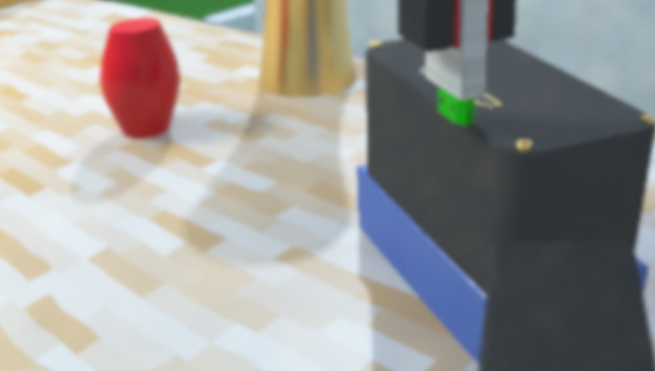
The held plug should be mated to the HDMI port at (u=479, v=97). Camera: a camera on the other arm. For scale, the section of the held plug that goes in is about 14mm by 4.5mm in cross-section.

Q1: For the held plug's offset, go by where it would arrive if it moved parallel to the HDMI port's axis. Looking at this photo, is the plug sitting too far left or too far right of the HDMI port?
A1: It's sitting too far left.

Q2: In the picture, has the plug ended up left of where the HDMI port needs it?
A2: Yes

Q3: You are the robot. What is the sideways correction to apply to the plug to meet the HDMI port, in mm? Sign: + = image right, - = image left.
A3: +7.1 mm

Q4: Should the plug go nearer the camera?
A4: No

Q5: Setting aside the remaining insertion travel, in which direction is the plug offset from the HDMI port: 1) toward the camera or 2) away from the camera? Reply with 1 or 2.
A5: 1

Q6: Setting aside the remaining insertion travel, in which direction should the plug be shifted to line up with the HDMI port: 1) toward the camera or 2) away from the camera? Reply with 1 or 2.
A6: 2
